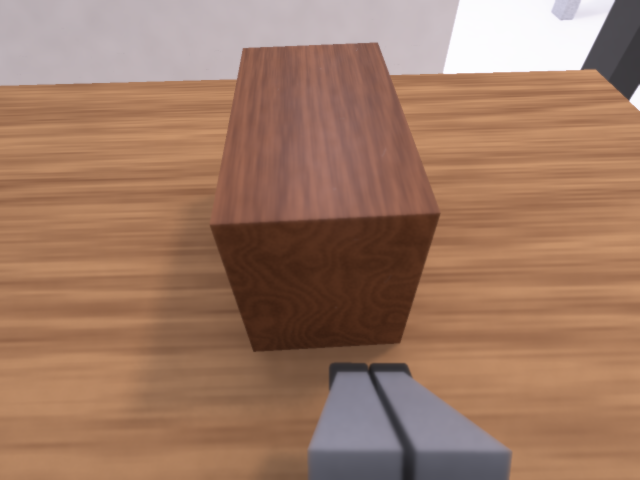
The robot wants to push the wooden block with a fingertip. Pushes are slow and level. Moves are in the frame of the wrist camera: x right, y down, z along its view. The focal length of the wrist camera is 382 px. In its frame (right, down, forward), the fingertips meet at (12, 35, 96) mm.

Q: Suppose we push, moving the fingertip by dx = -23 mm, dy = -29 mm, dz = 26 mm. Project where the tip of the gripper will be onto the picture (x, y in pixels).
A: (287, 256)

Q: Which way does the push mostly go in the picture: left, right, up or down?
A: up

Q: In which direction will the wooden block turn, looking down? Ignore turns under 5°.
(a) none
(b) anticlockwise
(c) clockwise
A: c

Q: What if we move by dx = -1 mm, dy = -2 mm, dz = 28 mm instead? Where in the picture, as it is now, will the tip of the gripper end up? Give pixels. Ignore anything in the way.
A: (353, 340)

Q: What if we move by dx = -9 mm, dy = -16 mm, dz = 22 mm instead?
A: (330, 301)
